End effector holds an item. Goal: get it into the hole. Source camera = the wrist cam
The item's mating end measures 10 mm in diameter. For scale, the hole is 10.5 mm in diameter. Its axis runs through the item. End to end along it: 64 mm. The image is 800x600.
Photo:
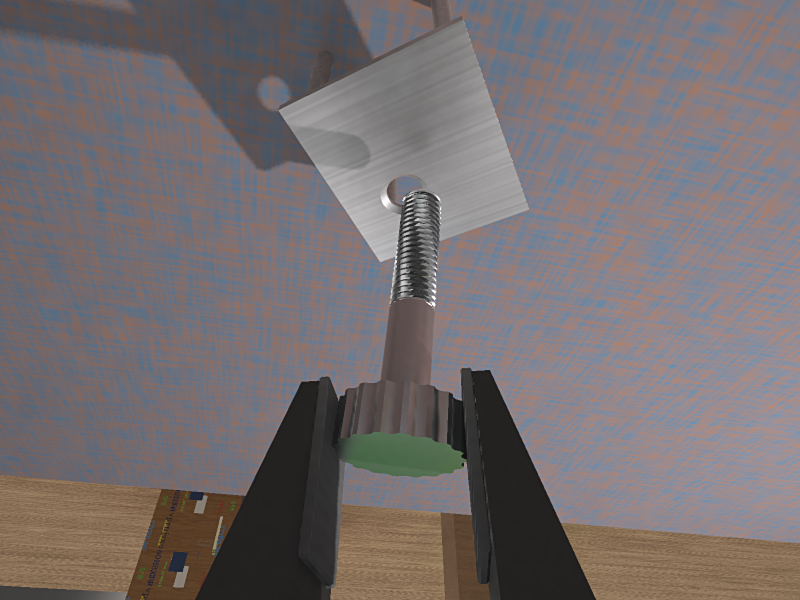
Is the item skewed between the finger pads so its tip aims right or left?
Right
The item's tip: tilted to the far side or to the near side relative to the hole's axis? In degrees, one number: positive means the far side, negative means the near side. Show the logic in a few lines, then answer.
If it were straight, the item would be seen about 36° from end-on
It's seen about 44° from end-on
Its back end leans 44 - 36 = 8° to the far side, so its tip points to the near side
So: -8
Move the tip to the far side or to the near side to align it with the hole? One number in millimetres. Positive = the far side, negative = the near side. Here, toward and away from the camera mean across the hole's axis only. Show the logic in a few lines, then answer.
Tip at (422, 202), hole at (405, 195)
Gap along the axis ≈ 14.9 mm
Pushed straight in, it lands at (420, 169)
Its miss has a component of 24.6 px to the near side
Scale that way ≈ 3.11 px/mm
Offset = 24.6 / 3.11 = 7.9 mm
So: 7.9
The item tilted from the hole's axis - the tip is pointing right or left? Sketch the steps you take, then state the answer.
Tip at (422, 202)
50 mm back along its center line: (404, 386)
If it were straight, that would be at (429, 367)
The difference has a component of 25.3 px left
At about 5.37 px/mm, that's 25.3 / 5.37 = 4.7 mm
Its back end leans asin(4.7 / 50) = 5° that way, so its tip points right
So: Right
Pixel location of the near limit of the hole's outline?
(404, 179)
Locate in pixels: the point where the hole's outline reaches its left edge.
(386, 195)
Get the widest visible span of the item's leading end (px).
38
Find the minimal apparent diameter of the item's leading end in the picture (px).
28
